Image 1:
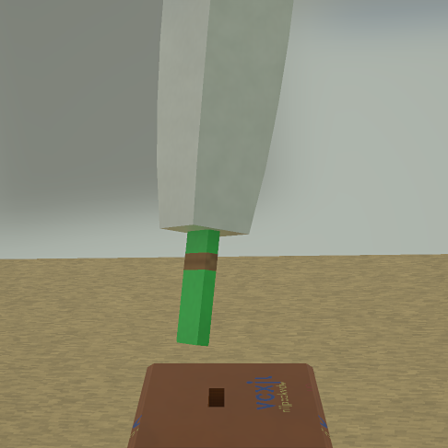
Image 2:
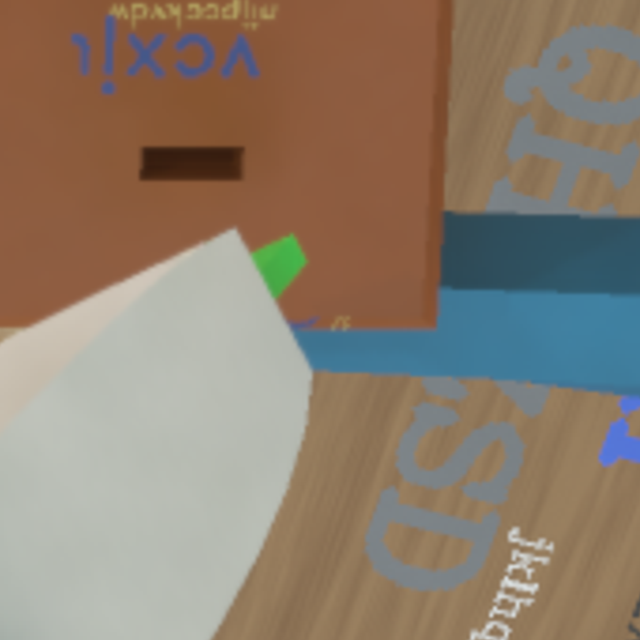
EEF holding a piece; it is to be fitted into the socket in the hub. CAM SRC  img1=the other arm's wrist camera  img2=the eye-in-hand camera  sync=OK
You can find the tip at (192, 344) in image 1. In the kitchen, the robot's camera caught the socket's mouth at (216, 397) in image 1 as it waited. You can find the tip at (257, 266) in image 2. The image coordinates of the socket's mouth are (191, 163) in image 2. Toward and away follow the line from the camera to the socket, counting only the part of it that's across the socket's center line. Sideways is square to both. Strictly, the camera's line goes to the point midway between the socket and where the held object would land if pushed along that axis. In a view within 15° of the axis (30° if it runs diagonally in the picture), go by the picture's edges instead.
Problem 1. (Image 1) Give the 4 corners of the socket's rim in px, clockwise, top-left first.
(209, 388), (224, 388), (224, 407), (207, 407)
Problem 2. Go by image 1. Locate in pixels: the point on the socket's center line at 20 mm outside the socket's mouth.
(215, 226)
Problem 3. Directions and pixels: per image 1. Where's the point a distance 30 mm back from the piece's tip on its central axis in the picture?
(219, 76)
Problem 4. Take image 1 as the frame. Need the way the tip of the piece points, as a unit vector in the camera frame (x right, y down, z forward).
[-0.10, 0.99, -0.08]
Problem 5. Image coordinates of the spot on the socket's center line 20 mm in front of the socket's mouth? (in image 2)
(247, 314)
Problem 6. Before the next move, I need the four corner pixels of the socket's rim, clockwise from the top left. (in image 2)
(140, 146), (244, 146), (242, 181), (139, 181)
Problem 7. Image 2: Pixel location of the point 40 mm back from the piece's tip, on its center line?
(25, 533)
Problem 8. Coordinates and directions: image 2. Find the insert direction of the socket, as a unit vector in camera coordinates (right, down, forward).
[0.00, -0.24, 0.97]
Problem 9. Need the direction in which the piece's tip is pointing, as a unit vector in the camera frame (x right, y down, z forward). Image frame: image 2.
[0.34, -0.12, 0.93]
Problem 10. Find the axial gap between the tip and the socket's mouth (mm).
7 mm
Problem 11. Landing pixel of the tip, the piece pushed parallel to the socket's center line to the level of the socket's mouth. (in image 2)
(236, 213)
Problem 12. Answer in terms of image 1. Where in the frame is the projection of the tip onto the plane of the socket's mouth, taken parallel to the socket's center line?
(192, 406)
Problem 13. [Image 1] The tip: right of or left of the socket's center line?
left
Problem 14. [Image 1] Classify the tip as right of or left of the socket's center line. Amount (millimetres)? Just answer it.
left, 3 mm
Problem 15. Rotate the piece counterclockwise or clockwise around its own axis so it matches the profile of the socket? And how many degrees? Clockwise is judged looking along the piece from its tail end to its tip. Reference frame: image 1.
clockwise, 31 deg
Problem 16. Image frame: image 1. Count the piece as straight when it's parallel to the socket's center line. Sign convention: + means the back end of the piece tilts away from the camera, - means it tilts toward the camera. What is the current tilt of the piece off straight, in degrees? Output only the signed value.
+20
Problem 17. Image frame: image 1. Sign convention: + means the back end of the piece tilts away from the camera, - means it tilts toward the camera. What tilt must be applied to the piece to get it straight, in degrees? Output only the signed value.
-20
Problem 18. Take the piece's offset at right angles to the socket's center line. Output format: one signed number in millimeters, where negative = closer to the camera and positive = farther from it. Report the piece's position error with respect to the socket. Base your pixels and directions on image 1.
-2
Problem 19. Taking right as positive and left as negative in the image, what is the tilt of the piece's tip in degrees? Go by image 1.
-6°
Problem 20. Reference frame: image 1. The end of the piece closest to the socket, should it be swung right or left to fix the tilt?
It should be swung right.
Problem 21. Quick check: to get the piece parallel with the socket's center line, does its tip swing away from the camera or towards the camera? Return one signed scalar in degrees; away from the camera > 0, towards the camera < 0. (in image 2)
-13
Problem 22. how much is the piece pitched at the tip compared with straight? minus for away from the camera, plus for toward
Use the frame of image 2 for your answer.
-13°
